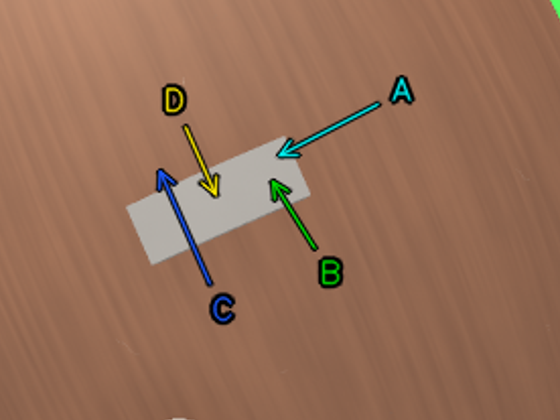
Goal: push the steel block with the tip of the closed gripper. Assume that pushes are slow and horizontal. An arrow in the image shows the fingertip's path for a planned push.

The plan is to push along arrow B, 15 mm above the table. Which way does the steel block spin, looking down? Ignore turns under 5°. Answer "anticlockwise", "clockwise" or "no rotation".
anticlockwise
